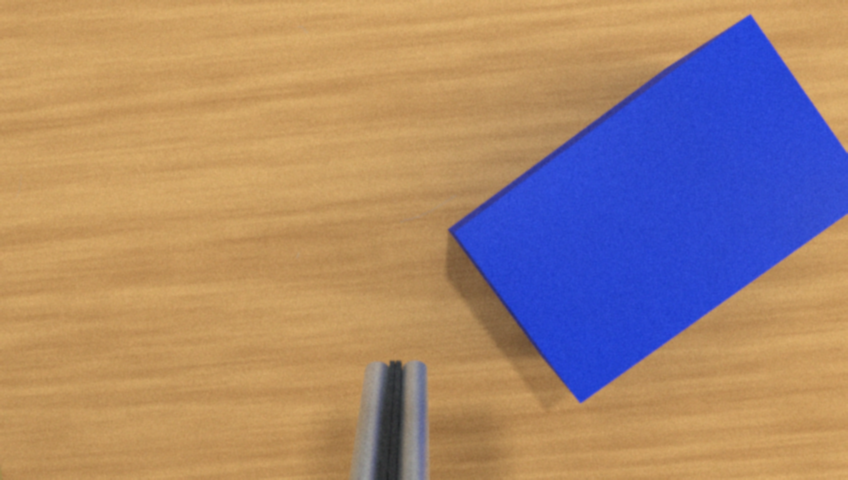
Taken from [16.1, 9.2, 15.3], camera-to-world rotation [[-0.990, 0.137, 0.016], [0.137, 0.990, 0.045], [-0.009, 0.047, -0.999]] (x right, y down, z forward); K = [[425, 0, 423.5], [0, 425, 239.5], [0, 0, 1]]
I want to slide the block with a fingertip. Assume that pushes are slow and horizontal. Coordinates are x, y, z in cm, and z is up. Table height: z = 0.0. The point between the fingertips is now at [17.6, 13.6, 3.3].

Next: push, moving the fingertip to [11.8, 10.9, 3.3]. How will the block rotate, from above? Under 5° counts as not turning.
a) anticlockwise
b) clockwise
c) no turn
c

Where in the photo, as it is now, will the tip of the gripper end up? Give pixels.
[585, 259]

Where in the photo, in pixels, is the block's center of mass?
[629, 214]

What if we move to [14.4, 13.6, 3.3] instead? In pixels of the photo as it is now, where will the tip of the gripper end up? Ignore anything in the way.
[507, 365]

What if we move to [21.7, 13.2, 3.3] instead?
[252, 387]
